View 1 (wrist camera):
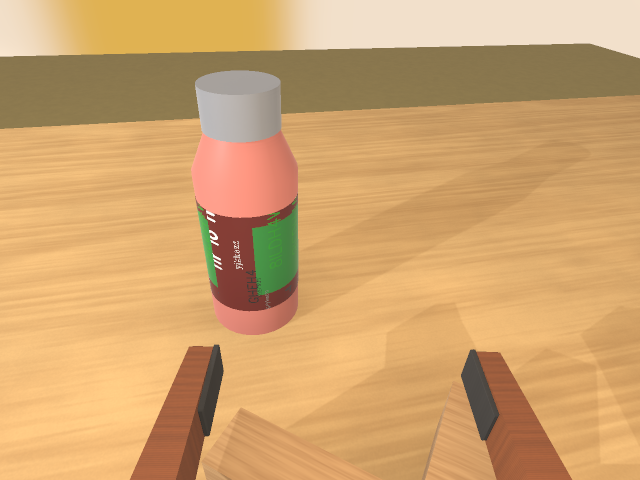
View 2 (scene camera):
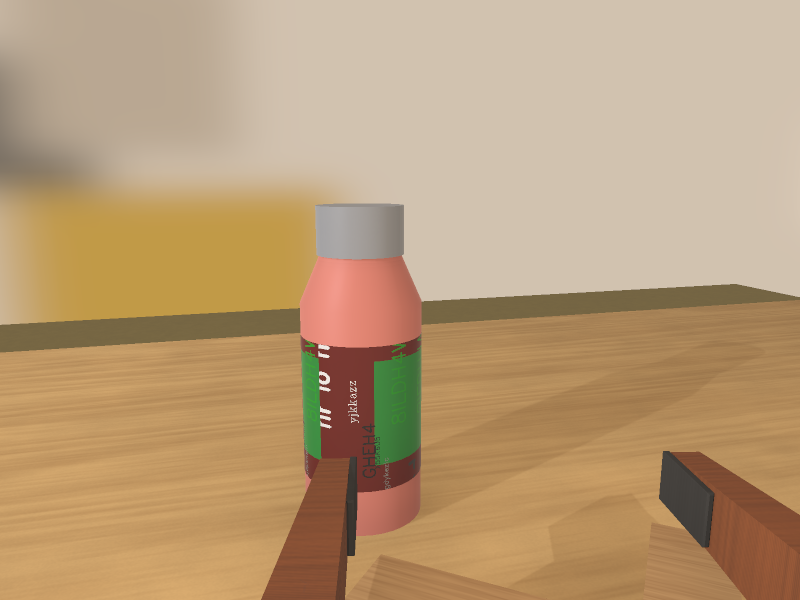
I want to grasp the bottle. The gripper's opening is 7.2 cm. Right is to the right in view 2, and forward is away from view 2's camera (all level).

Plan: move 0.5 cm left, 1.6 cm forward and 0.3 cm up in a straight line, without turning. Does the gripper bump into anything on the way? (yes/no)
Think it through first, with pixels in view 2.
Path of the gripper's tip: (510, 477) to (479, 439)
Height above the table: 4.2 cm to 4.4 cm
Nothing is in the way.
Answer: no
